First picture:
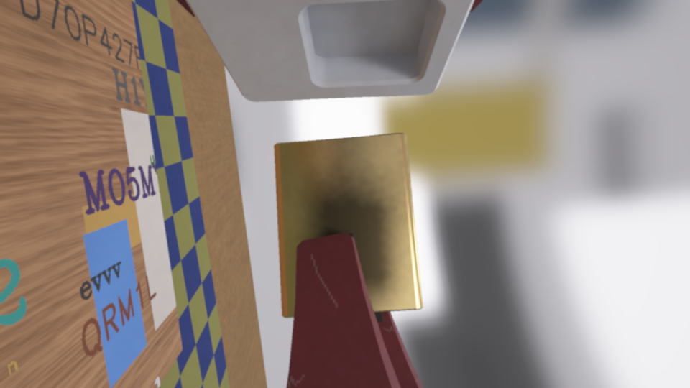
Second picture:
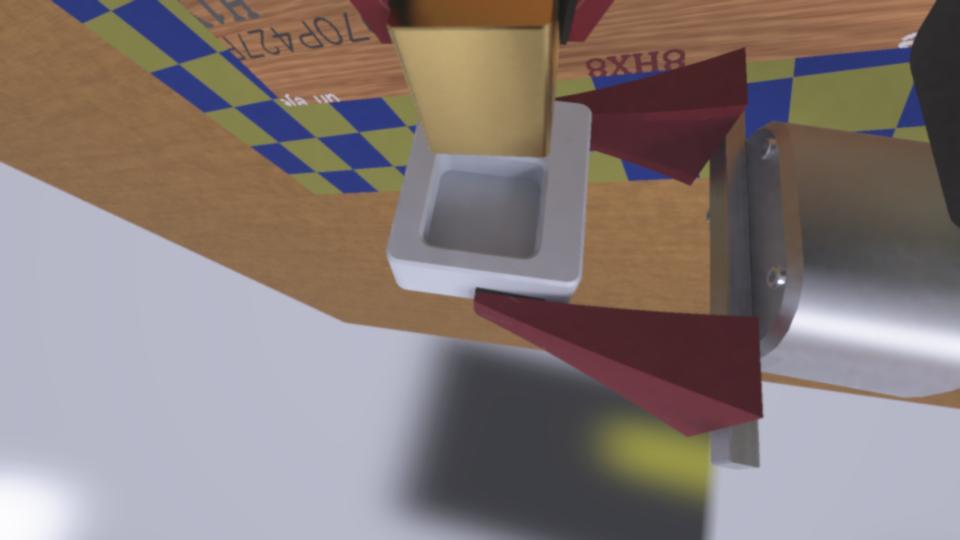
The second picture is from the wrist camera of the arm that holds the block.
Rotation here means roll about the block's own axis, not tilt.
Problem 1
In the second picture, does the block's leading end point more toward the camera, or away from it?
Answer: away
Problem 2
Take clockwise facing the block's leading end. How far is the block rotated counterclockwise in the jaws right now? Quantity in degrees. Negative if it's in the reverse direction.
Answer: 7
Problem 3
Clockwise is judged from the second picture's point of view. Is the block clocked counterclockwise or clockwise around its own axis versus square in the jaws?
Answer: clockwise
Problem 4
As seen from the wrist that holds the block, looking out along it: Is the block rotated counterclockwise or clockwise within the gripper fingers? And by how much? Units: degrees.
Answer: clockwise, 7 degrees
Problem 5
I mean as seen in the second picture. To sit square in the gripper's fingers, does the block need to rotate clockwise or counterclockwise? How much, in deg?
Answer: counterclockwise, 7 degrees
